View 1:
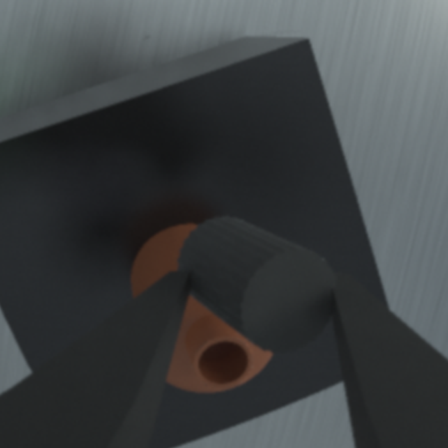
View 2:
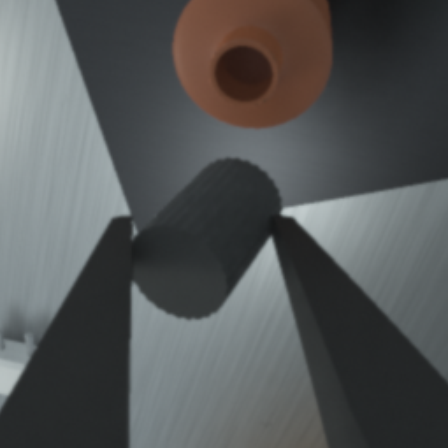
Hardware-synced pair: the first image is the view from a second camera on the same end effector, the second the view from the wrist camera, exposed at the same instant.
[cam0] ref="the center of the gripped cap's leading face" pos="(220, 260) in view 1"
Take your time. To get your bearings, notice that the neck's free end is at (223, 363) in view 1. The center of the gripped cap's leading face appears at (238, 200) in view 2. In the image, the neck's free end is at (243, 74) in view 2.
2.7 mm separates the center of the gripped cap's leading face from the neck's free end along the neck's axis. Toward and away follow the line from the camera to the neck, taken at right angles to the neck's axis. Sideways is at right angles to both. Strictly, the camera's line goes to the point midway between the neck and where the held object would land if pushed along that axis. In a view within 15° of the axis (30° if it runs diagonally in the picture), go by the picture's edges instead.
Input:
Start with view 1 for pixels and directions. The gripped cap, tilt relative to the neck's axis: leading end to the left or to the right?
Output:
left
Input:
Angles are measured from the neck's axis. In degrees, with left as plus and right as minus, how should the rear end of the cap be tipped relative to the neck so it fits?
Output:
+15°
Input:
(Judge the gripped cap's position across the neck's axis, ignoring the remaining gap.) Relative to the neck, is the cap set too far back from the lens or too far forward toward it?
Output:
Too far forward toward the lens, 25.0 mm.
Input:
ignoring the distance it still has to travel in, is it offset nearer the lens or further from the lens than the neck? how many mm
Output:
nearer the lens, 25.0 mm
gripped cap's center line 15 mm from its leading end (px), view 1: (253, 281)
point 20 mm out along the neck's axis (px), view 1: (242, 407)
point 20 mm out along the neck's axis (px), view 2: (230, 107)
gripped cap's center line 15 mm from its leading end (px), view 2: (208, 236)
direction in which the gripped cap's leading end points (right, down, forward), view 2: [0.50, -0.42, 0.76]
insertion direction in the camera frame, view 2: [0.26, -0.42, 0.87]
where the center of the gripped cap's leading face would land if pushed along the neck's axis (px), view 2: (239, 194)
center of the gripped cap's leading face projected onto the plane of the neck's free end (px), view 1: (218, 256)
